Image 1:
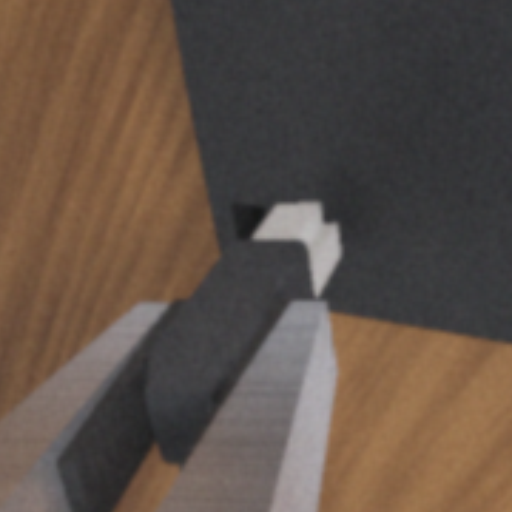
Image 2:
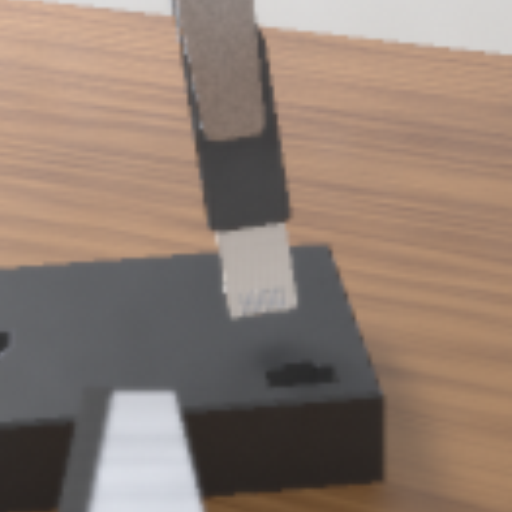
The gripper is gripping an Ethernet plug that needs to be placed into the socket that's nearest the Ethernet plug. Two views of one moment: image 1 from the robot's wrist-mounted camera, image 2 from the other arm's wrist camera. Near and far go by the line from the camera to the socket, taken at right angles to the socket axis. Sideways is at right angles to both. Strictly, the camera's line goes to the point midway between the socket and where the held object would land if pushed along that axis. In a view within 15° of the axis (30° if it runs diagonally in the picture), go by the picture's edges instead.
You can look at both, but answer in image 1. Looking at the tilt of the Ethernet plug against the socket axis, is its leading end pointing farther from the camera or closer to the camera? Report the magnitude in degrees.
16.8 degrees farther
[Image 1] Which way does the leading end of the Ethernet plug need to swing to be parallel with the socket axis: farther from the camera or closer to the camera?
Closer
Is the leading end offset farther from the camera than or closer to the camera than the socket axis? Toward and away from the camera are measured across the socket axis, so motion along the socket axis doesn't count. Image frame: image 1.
Closer
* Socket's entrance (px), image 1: (253, 237)
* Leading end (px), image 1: (303, 239)
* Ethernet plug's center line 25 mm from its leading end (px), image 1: (253, 318)
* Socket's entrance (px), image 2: (301, 376)
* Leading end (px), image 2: (263, 311)
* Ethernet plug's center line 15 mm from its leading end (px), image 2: (249, 225)
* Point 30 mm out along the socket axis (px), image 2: (295, 207)
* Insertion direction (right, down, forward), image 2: [0.04, 0.88, 0.47]
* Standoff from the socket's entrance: 6 mm
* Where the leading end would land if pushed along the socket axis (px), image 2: (264, 343)
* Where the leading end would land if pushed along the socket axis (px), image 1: (324, 221)
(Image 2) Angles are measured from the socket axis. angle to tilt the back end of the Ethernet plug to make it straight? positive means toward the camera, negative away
+17.2°
